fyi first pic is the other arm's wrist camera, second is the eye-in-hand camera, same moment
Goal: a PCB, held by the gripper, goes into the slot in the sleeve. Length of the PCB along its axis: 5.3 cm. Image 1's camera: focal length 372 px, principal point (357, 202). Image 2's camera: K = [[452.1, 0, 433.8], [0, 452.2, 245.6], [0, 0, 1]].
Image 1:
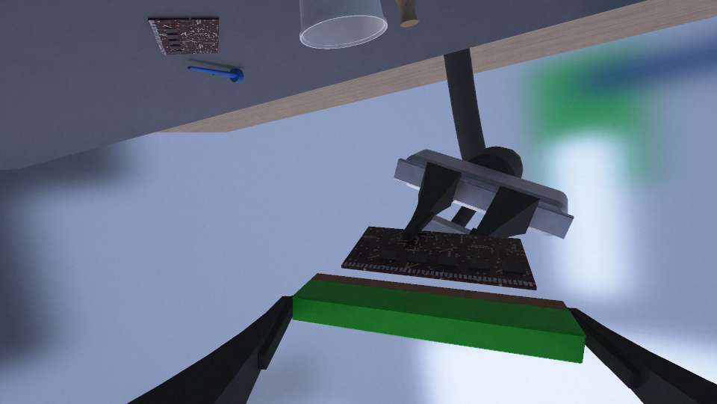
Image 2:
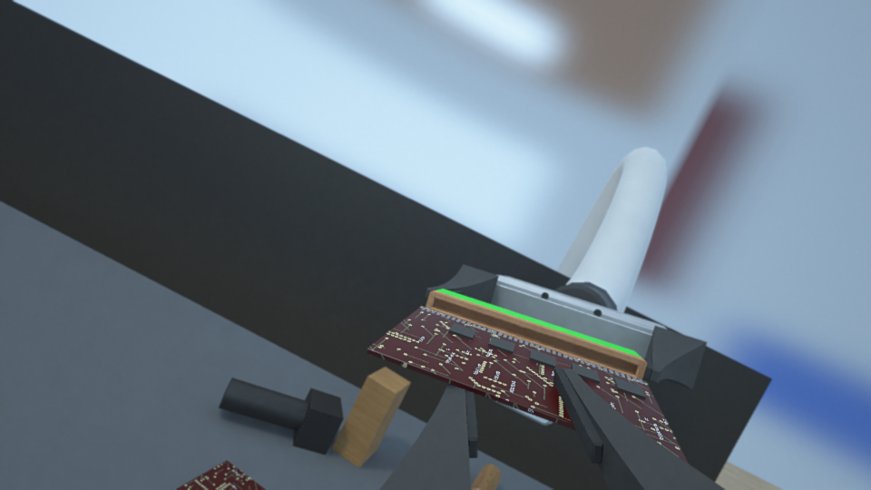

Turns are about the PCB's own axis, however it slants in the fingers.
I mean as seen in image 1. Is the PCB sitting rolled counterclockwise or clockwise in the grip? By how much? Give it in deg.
14° counterclockwise
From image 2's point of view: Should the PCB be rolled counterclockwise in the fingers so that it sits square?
yes
